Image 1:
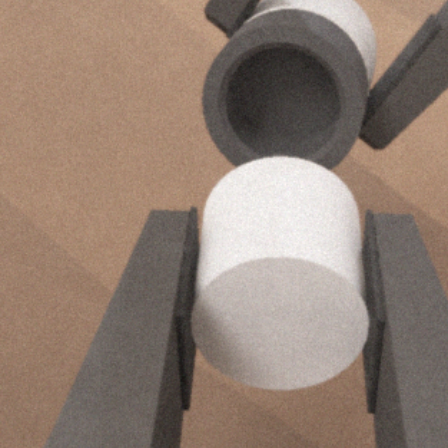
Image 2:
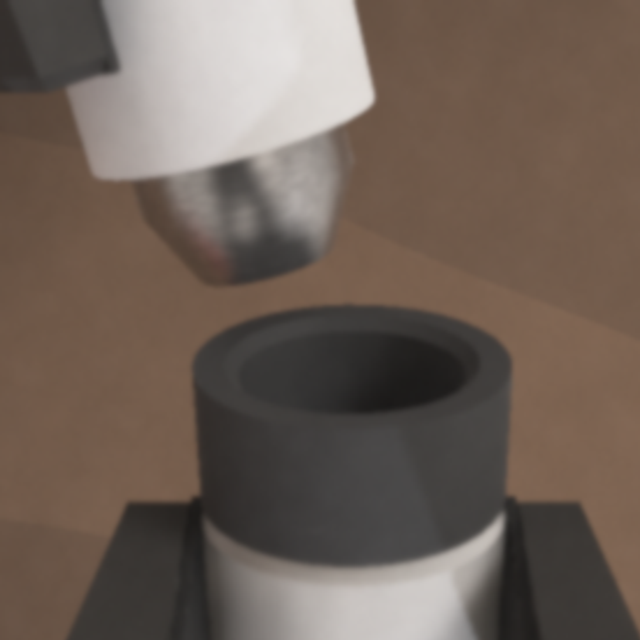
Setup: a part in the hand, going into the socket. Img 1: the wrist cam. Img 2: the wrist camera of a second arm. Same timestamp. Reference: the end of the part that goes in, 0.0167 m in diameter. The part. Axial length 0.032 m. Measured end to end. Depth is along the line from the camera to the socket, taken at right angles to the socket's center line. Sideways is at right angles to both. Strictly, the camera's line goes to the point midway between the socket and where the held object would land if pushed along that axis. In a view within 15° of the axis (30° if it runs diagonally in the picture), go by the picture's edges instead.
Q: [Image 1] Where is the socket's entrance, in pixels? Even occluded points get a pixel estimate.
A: [281, 107]
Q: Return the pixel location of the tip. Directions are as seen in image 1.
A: [281, 185]
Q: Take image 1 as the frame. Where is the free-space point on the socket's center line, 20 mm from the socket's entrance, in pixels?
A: [258, 155]
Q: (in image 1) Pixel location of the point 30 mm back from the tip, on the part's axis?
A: [280, 319]
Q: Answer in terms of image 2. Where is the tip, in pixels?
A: [266, 261]
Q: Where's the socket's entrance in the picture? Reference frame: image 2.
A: [352, 361]
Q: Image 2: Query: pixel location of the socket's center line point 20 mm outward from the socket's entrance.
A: [350, 85]
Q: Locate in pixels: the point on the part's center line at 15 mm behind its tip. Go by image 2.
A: [214, 63]
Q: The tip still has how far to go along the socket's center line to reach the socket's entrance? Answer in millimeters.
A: 5.1 mm
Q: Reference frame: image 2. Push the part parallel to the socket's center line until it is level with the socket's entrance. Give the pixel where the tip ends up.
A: [269, 324]
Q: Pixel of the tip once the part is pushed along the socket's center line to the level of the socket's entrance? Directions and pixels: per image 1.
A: [286, 172]
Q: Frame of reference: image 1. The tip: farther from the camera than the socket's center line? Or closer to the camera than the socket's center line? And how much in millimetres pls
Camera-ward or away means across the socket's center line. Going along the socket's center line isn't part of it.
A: farther, 9.1 mm
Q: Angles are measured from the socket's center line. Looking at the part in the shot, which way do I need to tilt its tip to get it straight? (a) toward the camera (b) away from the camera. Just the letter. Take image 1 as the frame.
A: b
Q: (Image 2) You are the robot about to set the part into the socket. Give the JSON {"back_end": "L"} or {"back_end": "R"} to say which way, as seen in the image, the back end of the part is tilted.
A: {"back_end": "L"}
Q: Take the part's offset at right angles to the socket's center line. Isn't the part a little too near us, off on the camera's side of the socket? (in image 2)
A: No
